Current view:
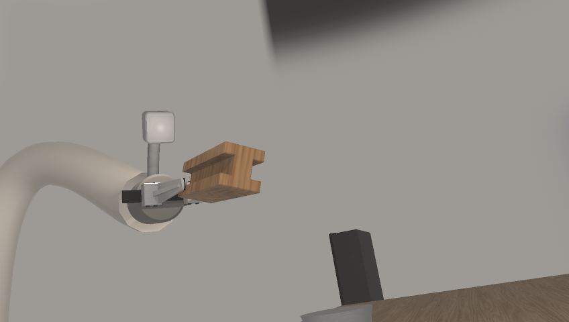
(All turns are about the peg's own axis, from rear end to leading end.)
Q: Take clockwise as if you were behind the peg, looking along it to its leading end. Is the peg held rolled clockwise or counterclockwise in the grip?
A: Counterclockwise

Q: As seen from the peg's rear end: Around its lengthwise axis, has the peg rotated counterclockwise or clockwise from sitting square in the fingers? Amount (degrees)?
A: Counterclockwise, 13 deg

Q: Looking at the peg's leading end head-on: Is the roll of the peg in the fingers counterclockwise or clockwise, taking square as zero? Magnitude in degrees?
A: Clockwise, 13 deg

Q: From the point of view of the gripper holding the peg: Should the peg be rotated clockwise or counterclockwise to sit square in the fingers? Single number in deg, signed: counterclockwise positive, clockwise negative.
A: -13
